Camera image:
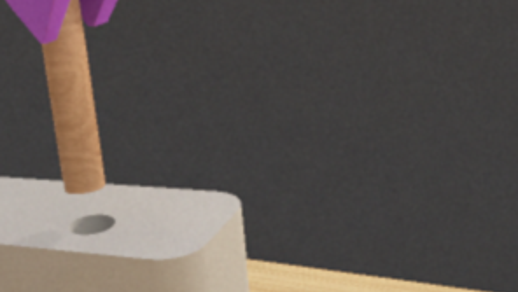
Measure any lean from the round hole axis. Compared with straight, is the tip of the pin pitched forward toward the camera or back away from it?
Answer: The tip is pitched forward toward the camera.

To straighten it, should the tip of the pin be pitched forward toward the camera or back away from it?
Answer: The tip should be pitched back away from the camera.

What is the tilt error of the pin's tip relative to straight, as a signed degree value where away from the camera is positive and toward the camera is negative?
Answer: -6.4°

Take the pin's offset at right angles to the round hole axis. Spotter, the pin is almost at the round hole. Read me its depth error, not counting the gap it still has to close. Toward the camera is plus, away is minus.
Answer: -3.6 mm

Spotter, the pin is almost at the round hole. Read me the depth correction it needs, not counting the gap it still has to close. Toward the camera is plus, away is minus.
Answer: +3.6 mm

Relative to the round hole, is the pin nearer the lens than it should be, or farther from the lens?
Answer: Farther
